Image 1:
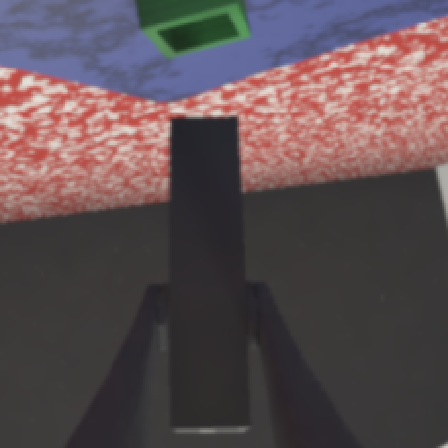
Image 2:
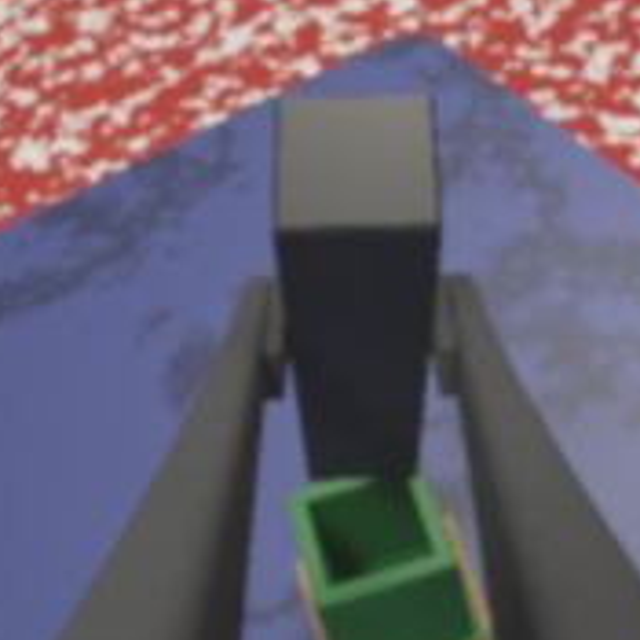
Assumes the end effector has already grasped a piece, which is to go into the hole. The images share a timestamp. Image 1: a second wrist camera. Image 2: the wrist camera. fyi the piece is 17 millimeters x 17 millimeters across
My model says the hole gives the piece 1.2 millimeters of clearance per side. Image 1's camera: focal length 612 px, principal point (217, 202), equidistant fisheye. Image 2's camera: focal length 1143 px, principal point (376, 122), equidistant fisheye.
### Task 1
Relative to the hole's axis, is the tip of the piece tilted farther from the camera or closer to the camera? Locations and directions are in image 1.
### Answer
farther
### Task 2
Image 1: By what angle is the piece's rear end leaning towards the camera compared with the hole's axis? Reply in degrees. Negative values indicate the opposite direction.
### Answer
17
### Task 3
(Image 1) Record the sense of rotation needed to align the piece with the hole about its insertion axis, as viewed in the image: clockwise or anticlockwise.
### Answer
anticlockwise
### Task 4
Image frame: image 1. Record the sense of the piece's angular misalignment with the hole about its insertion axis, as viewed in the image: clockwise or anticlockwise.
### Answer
clockwise
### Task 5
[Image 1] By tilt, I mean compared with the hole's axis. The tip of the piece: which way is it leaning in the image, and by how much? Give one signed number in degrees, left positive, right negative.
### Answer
-8°
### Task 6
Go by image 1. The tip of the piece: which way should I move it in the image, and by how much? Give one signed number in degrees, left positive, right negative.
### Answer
8°
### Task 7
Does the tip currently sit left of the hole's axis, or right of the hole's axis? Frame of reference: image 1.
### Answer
left
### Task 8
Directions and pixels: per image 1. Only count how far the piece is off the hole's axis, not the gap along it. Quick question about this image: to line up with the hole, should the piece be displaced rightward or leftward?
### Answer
It should be displaced rightward.
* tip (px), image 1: (204, 131)
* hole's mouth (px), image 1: (199, 33)
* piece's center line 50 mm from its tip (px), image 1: (208, 322)
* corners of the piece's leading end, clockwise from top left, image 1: (172, 117), (235, 115), (233, 145), (175, 146)
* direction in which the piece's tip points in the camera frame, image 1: [-0.03, -0.92, 0.38]
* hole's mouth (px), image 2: (368, 527)
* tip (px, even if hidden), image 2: (361, 431)
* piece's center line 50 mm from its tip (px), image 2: (358, 279)
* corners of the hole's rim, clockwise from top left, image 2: (304, 501), (406, 470), (436, 554), (328, 588)
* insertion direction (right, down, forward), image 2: [0.17, 0.79, 0.59]
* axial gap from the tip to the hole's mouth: 0.027 m
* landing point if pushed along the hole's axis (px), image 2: (389, 522)
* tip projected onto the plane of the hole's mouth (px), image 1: (185, 37)
